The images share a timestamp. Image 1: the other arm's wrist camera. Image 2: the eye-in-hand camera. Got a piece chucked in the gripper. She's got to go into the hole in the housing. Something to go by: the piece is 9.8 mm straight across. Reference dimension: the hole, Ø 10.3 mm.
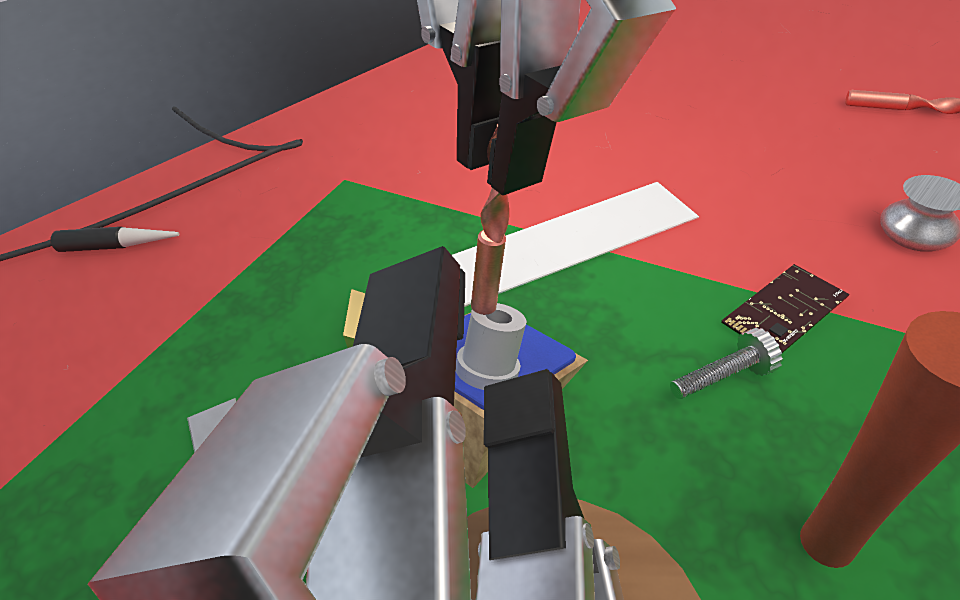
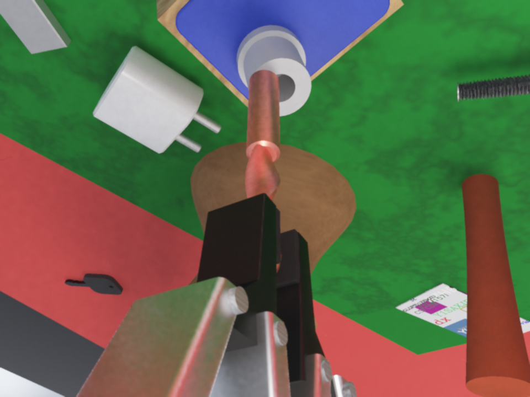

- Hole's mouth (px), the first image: (498, 316)
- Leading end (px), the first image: (483, 307)
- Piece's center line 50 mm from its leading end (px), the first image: (497, 195)
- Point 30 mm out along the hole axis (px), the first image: (515, 243)
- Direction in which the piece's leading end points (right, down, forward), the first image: [-0.09, 0.74, 0.67]
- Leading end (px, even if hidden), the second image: (264, 80)
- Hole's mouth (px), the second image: (280, 88)
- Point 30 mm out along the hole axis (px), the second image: (295, 133)
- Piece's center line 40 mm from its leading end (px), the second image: (262, 170)
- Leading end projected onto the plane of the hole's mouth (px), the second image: (263, 78)
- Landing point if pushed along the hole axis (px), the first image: (482, 310)

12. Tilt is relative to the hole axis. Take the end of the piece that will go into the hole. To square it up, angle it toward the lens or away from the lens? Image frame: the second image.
Away from the lens

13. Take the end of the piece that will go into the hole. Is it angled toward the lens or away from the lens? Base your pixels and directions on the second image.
Toward the lens

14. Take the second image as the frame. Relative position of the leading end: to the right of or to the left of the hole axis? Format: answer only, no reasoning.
Left

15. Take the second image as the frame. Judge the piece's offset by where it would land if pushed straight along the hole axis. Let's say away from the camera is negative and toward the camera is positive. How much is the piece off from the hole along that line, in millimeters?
+5 mm

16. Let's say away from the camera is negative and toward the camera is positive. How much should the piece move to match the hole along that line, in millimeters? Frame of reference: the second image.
-5 mm

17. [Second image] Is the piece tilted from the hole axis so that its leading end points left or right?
Right

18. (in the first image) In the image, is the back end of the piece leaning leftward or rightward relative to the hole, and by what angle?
Leftward, 3°

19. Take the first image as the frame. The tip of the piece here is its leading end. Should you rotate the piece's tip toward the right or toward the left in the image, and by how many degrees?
Toward the left, 3°
